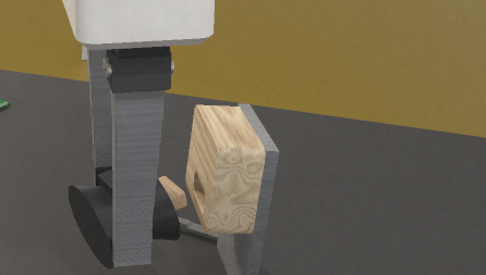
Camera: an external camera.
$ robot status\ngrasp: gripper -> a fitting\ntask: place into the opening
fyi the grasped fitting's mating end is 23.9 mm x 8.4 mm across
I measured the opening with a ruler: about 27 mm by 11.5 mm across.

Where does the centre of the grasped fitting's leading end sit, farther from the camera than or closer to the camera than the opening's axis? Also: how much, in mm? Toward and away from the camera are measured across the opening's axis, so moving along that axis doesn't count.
Hard to tell from this view: probably between 11 mm closer and 1 mm closer. A closer look or another angle would help.

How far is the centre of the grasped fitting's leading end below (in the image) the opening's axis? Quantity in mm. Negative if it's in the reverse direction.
0

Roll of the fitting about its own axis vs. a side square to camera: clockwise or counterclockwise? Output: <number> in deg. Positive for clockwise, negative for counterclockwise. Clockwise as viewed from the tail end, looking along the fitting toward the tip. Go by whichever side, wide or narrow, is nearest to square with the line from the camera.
32

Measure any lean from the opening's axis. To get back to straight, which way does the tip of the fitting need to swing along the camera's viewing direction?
Toward the camera

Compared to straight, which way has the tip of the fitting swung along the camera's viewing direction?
Away from the camera
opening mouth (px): x=199, y=191
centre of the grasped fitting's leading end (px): x=176, y=190
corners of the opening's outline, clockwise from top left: x=195, y=169, x=205, y=195, x=202, y=214, x=192, y=188
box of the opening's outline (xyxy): [192, 169, 205, 214]
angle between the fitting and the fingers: 101°
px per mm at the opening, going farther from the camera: 0.4
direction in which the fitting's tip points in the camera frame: [0.90, -0.32, 0.28]
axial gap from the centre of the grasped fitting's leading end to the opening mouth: 13 mm
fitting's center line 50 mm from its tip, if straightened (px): x=81, y=187
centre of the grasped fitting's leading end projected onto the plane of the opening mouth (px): x=200, y=191
